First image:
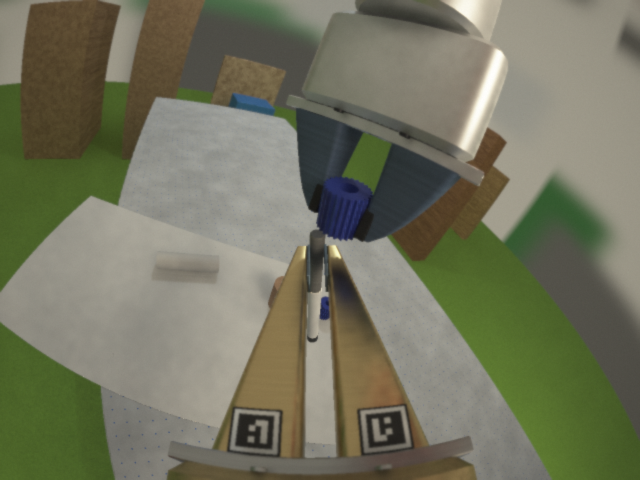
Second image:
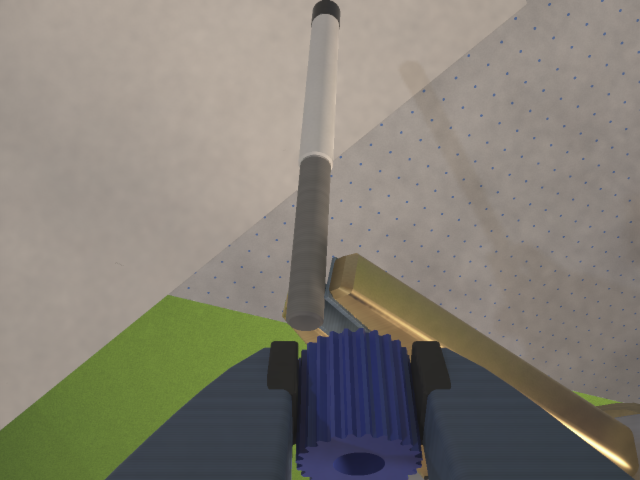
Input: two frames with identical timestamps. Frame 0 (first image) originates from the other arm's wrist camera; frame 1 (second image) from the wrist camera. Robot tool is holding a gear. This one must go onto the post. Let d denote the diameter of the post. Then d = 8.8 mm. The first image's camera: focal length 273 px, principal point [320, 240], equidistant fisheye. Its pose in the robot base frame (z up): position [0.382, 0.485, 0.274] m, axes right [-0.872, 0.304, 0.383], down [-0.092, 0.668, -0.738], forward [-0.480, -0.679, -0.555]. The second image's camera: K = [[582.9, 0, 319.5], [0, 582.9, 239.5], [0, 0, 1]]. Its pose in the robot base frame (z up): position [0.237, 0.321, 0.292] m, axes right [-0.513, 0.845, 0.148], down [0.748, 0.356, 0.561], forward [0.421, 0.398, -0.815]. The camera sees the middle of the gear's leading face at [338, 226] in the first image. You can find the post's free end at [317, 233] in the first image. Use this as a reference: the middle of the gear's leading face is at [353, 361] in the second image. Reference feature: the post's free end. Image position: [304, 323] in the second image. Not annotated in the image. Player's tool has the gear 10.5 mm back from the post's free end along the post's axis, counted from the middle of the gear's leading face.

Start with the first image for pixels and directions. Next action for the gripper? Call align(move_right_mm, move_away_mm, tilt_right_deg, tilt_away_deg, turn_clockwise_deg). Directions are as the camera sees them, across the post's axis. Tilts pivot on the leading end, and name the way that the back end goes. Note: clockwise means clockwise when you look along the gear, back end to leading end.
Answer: align(-11.0, 4.3, -7, -5, 0)
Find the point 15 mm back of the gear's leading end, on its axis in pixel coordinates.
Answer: [345, 201]
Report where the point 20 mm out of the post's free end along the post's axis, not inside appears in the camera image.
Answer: [319, 204]
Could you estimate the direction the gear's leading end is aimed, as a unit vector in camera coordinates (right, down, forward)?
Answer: [-0.17, 0.76, 0.62]
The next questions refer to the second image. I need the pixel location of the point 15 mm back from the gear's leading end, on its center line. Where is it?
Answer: [357, 425]
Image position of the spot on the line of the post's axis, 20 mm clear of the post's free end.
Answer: [298, 406]
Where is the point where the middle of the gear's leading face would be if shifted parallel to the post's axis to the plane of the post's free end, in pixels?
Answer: [354, 319]
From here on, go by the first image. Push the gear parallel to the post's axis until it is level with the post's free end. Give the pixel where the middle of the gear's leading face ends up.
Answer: [337, 240]
